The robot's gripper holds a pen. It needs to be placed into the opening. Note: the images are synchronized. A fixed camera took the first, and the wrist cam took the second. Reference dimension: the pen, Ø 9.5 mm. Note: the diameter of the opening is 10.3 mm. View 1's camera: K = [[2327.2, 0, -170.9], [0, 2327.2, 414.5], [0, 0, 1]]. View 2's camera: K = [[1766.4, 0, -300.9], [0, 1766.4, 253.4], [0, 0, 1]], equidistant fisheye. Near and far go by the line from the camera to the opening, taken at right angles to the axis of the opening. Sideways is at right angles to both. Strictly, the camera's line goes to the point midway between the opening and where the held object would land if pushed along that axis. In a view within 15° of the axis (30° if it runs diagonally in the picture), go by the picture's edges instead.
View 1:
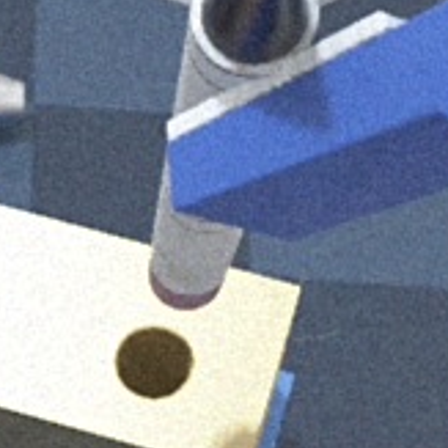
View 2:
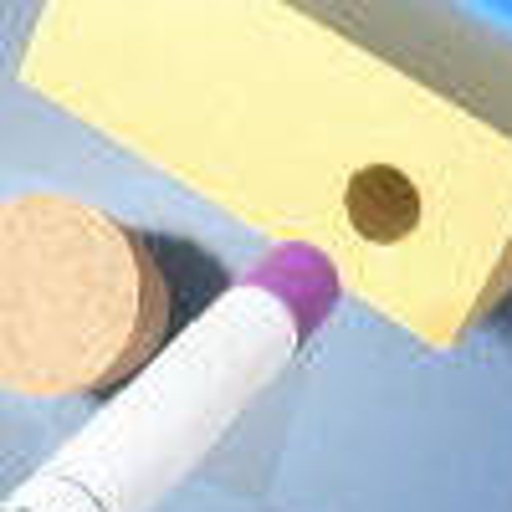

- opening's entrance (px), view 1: (153, 361)
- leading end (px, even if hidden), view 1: (185, 275)
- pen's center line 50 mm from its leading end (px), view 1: (208, 189)
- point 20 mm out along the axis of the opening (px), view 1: (157, 313)
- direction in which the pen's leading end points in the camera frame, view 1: [0.11, 0.12, 0.99]
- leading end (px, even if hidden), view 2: (304, 276)
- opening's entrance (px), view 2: (380, 205)
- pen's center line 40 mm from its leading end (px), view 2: (126, 460)
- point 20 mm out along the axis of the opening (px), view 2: (322, 244)
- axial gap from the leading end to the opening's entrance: 33 mm
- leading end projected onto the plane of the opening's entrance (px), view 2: (403, 208)
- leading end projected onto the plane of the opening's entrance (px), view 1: (176, 358)
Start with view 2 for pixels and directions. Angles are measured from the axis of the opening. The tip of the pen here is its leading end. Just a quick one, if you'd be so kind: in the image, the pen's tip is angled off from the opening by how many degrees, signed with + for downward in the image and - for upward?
-7°
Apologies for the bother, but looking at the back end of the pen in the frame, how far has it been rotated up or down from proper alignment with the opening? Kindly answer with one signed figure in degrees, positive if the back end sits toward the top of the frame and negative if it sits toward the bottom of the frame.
-7°
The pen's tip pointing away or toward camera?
toward
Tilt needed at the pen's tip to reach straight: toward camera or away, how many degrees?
Away, 7°
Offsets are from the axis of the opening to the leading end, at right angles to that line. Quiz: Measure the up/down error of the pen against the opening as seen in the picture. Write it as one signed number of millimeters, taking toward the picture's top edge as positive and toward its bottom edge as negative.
-2 mm
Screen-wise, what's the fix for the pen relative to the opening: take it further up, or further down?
Take it further up on the screen.
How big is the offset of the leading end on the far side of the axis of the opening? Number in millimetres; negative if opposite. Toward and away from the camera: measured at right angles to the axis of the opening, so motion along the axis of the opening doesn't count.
-2
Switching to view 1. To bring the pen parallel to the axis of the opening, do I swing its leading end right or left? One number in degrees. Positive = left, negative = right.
-1
